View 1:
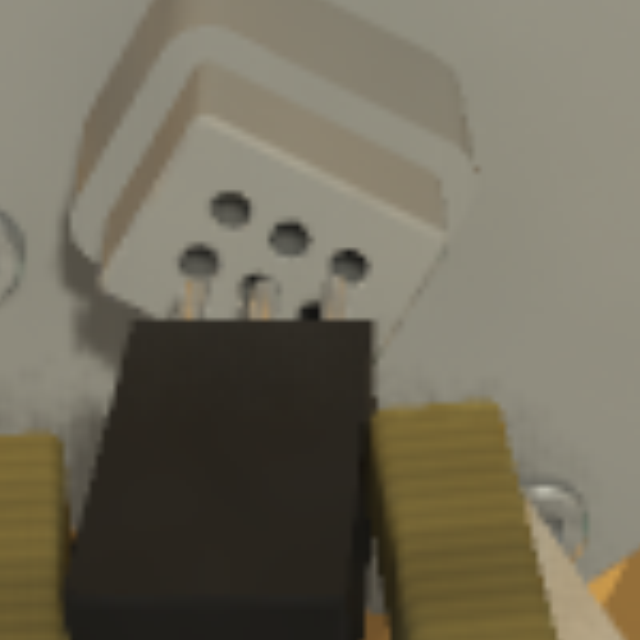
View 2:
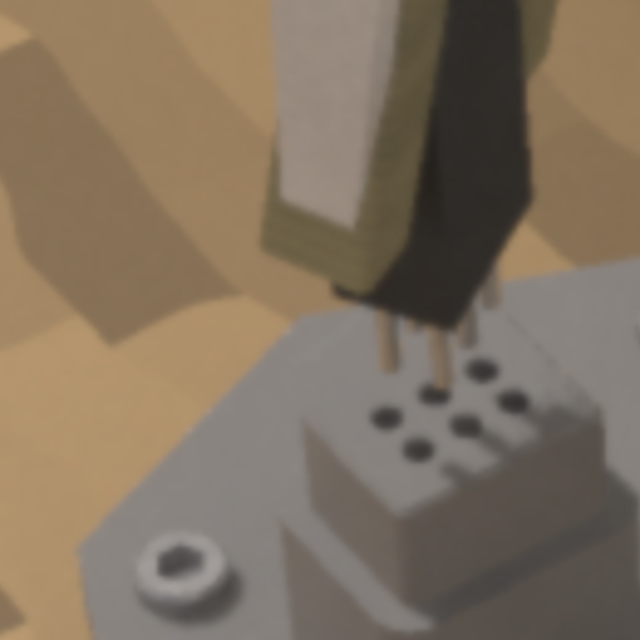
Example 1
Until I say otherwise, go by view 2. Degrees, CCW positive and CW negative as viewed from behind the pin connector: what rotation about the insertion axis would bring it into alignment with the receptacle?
-31°
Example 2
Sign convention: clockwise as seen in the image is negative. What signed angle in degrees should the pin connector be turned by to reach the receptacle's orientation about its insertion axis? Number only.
-31
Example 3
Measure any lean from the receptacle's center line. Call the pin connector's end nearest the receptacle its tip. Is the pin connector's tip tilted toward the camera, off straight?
No.
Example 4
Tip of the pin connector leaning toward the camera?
No
